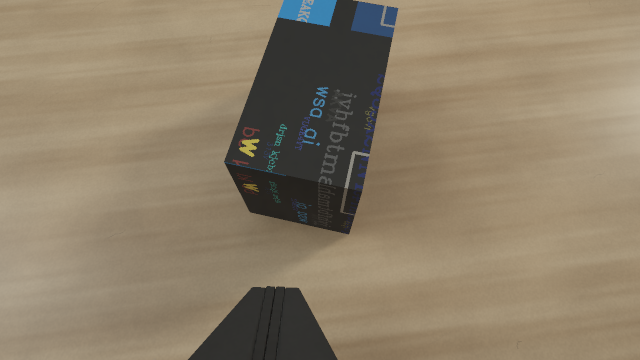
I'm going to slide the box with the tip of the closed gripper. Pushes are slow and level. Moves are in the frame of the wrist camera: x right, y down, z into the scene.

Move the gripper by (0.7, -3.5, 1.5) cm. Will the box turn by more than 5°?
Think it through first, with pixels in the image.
The push goes from (276, 306) to (305, 167).
In the image, it goes mostly up.
The center of mass is at (319, 116). Projected to the push's height, it's at (319, 103).
The push's line passes through the center of mass.
Pushing up, through the center of mass, slides it with almost no turn.
Answer: No.

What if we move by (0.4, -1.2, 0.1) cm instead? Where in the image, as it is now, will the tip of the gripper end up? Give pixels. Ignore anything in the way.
(293, 257)
